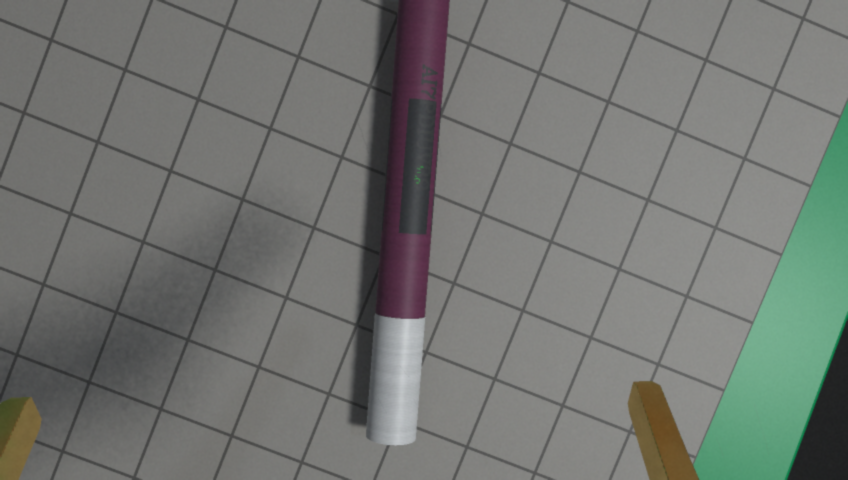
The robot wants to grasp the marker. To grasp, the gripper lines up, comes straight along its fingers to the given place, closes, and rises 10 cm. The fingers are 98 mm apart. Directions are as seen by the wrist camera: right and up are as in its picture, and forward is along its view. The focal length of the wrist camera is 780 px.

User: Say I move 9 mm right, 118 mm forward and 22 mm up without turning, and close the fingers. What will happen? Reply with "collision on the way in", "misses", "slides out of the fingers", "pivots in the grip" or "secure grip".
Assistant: secure grip

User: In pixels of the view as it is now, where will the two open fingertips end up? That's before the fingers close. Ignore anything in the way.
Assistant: (250, 257) and (559, 251)

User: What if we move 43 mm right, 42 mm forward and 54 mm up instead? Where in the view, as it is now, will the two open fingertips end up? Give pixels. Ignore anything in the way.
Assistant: (330, 119) and (773, 113)

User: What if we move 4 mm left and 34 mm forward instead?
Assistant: (101, 372) and (570, 360)

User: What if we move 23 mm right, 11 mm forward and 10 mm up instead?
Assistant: (196, 341) and (738, 328)

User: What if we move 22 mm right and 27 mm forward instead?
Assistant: (214, 378) and (702, 366)

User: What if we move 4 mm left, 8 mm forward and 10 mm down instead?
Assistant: (35, 457) and (594, 441)

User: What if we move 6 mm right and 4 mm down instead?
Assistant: (69, 431) and (663, 414)
